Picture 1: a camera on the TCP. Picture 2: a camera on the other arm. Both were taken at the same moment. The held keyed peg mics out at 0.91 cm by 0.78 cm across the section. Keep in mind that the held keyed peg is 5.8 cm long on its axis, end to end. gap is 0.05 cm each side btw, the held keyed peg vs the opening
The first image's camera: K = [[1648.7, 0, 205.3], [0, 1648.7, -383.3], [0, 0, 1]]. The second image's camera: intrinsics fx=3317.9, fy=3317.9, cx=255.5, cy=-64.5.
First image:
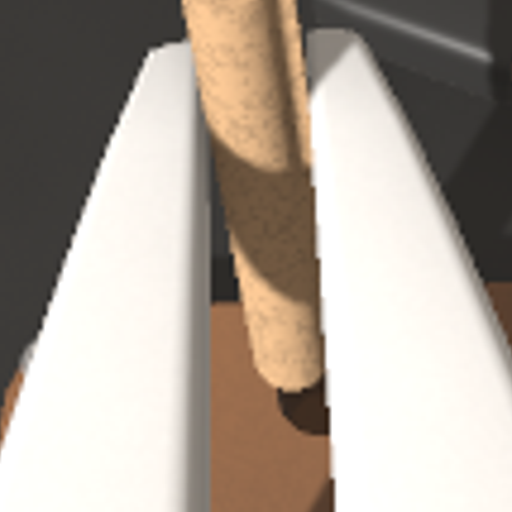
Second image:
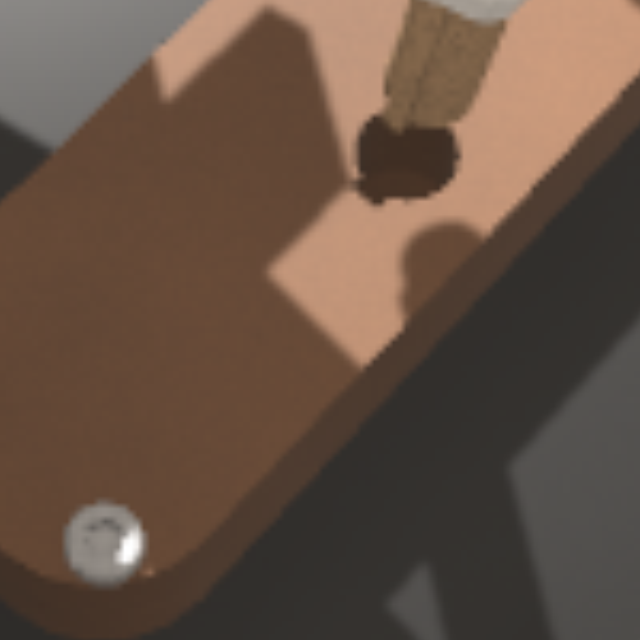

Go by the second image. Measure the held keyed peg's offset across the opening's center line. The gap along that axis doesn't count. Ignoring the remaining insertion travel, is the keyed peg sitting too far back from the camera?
Yes.
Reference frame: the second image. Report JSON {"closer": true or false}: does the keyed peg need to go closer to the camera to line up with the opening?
{"closer": true}
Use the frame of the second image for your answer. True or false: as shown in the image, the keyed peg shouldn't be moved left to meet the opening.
False
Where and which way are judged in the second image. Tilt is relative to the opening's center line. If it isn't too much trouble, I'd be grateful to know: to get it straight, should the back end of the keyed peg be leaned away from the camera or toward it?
Away
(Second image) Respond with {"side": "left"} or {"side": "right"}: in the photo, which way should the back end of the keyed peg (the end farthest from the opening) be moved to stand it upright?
{"side": "left"}
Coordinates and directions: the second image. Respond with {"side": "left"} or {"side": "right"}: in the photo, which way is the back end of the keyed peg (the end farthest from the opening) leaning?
{"side": "right"}
